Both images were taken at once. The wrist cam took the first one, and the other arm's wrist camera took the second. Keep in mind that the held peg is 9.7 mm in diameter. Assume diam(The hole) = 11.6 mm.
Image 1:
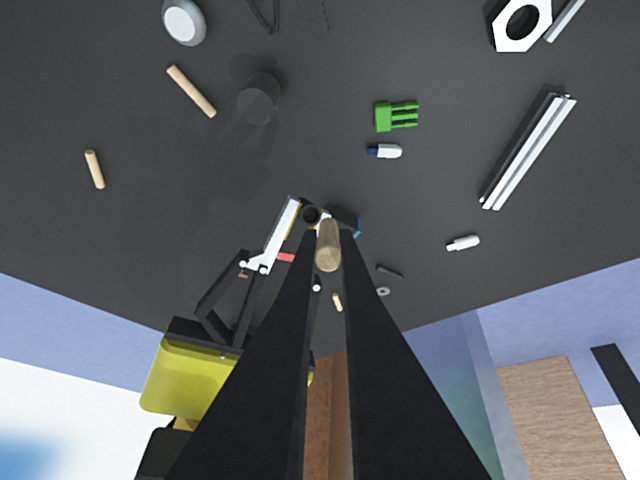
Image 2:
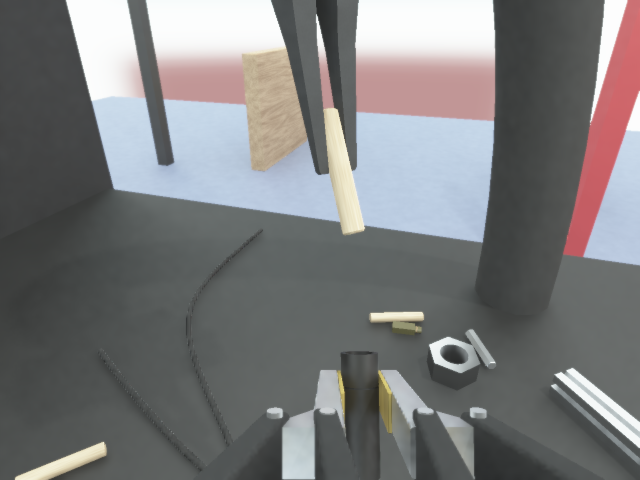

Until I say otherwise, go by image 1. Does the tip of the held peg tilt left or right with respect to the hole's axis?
right
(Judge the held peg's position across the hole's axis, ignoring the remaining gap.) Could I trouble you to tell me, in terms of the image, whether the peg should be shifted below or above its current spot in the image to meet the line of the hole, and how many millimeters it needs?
Below, 2.5 mm
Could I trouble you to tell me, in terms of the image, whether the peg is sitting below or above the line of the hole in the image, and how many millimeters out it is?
Above, 2.5 mm
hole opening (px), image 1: [310, 215]
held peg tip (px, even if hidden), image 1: [328, 226]
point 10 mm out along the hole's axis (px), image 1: [313, 217]
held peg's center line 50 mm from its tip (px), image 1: [328, 255]
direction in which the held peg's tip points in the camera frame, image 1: [0.00, -0.24, 0.97]
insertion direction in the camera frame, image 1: [-0.24, -0.22, 0.94]
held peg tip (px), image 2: [354, 233]
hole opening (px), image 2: [359, 352]
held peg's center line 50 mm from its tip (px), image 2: [328, 121]
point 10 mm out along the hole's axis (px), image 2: [358, 327]
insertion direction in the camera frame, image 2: [0.00, 0.99, -0.16]
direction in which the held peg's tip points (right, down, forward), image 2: [0.22, 0.98, -0.05]
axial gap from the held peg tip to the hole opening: 49.9 mm
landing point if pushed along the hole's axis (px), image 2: [355, 352]
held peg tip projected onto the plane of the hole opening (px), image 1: [310, 211]
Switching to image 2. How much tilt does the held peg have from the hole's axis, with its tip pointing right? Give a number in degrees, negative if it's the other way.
12
